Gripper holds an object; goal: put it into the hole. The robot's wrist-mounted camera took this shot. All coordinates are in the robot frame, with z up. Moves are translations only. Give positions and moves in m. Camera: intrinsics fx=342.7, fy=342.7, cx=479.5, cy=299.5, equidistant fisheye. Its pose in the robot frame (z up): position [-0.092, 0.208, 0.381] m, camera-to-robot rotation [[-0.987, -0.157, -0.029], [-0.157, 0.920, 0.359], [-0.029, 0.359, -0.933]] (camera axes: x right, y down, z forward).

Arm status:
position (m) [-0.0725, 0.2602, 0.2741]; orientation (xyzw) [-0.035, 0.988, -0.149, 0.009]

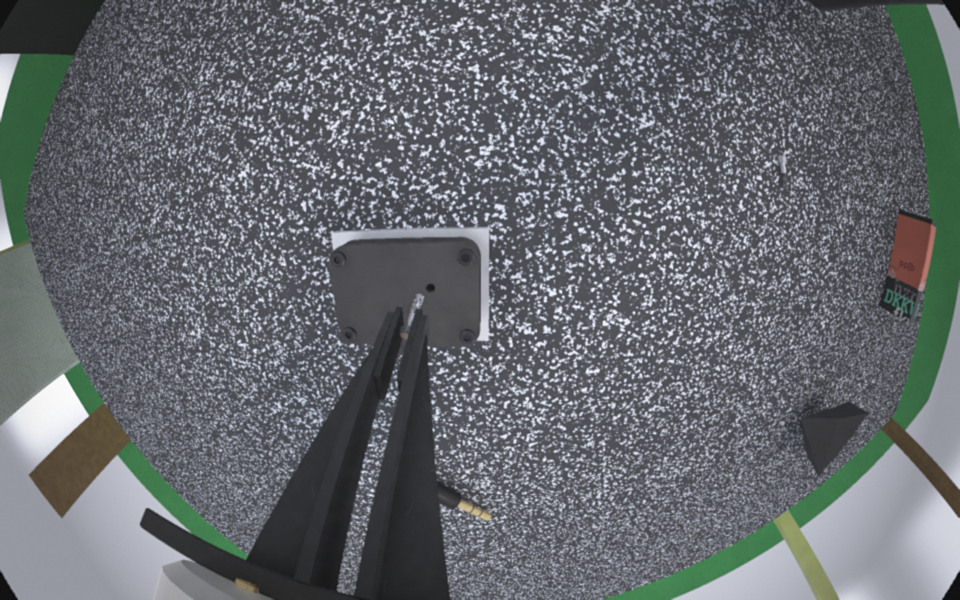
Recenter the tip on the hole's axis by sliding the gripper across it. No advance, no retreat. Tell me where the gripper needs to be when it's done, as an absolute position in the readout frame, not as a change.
[-0.0744, 0.2611, 0.2741]
